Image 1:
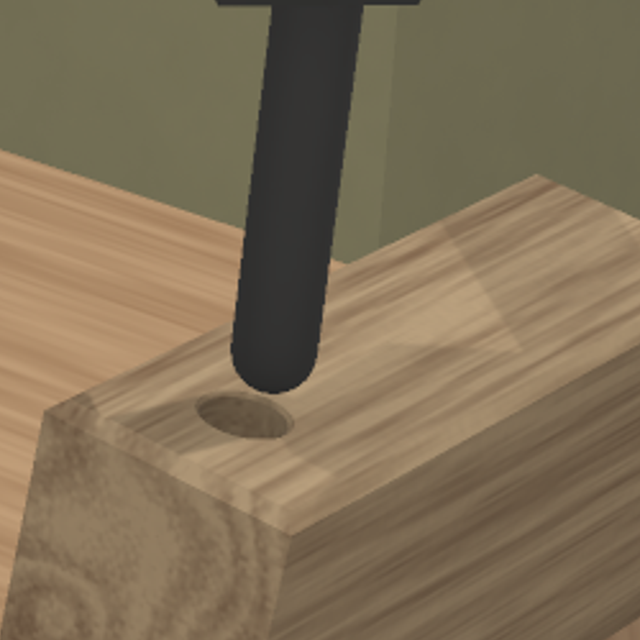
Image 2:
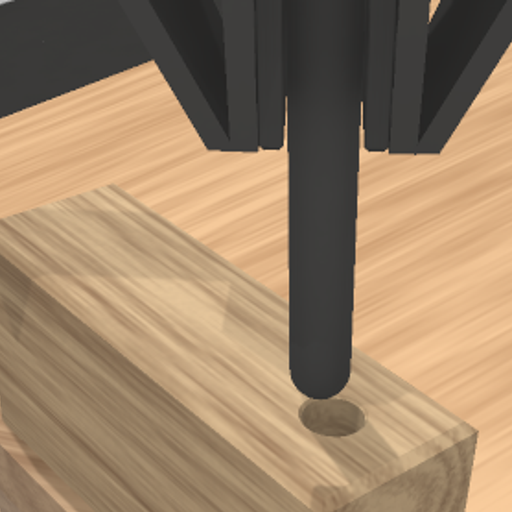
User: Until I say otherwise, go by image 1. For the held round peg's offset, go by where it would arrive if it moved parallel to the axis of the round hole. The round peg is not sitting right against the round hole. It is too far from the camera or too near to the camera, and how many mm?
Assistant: Too far from the camera, by 1.7 mm.
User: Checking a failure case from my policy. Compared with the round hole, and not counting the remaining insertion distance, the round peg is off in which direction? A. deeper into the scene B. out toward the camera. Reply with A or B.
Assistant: A
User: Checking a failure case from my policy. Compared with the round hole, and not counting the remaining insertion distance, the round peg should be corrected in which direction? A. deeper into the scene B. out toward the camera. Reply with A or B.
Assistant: B
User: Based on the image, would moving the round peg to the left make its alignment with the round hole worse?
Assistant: No
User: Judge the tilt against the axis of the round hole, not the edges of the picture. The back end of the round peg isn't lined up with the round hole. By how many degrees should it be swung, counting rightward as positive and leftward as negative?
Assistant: +5°
